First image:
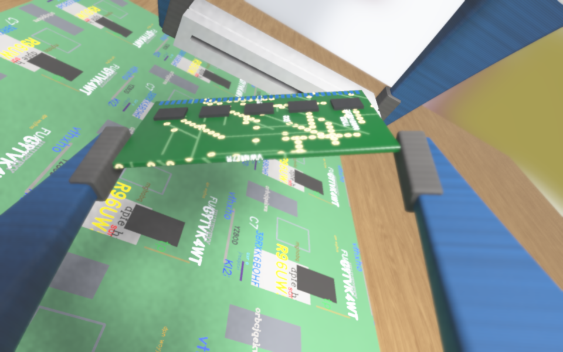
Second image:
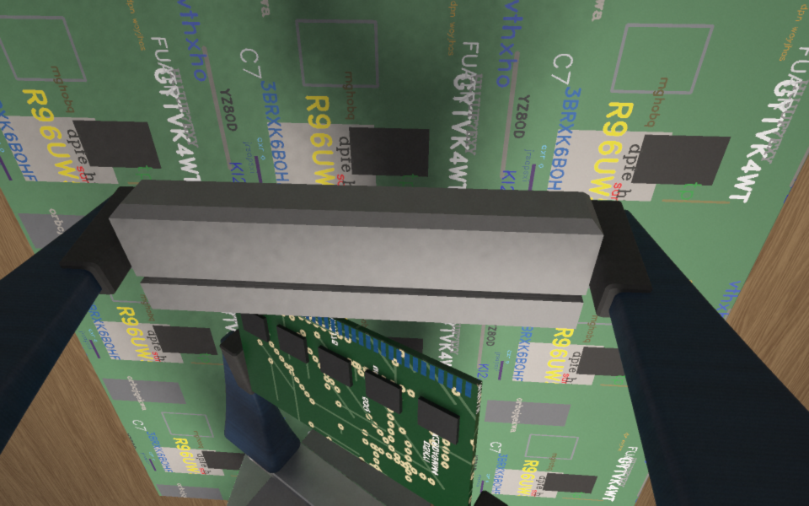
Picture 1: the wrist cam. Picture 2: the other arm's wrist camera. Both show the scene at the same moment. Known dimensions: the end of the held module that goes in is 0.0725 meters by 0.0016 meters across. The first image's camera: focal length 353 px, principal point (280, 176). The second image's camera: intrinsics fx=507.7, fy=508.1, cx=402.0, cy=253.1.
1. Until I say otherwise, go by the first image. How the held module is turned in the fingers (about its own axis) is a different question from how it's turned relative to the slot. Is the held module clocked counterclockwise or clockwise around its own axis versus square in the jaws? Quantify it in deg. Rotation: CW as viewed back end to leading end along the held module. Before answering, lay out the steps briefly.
Across its leading end, its midline runs from (160, 103) to (357, 92)
Square in the fingers, that would run from (160, 101) to (357, 93)
So it's rolled about 1° counterclockwise
Final answer: Counterclockwise, 1 degree
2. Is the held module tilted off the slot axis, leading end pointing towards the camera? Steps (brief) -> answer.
If it were straight, the held module would be seen about 30° from end-on
It's seen about 20° from end-on
Its back end leans 30 - 20 = 10° towards the camera, so its leading end points away from the camera
Final answer: No
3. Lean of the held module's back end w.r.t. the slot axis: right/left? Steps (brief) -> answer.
Leading end at (259, 97)
30 mm back along its center line: (257, 135)
If it were straight, that would be at (249, 148)
The difference has a component of 6.7 px right
At about 3.51 px/mm, that's 6.7 / 3.51 = 1.9 mm
Its back end leans asin(1.9 / 30) = 4° that way, so its leading end points left
Final answer: Right
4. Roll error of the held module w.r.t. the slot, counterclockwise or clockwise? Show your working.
Across its leading end, its midline runs from (160, 103) to (357, 92)
Matched to the slot, that would run from (163, 50) to (341, 137)
So it's rolled about 31° counterclockwise
Final answer: Counterclockwise
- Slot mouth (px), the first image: (283, 85)
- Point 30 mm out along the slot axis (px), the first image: (280, 130)
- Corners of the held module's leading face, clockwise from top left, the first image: (160, 100), (357, 89), (356, 94), (161, 105)
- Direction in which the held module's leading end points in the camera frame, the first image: [-0.04, -0.54, 0.84]
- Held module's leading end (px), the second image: (333, 315)
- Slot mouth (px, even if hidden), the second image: (361, 297)
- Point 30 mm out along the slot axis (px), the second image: (370, 386)
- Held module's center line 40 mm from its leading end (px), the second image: (345, 439)
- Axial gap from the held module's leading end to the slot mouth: 9.8 mm
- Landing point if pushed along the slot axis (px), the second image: (328, 282)
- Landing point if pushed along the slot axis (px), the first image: (261, 84)
